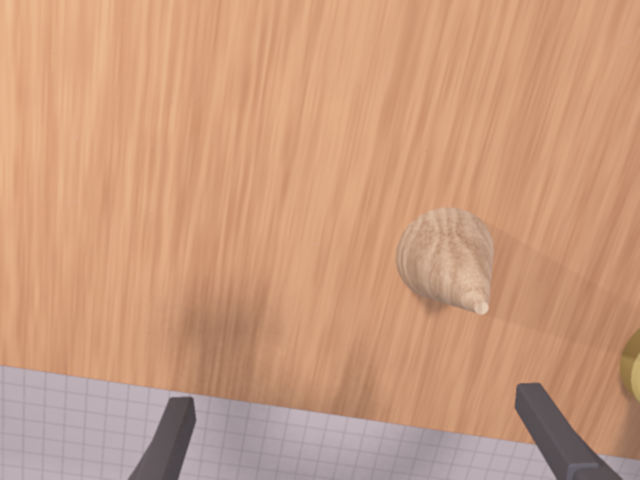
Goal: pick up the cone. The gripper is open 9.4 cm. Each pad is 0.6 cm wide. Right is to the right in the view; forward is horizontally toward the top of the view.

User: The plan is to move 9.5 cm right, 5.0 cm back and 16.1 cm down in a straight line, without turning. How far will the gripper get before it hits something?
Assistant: All the way
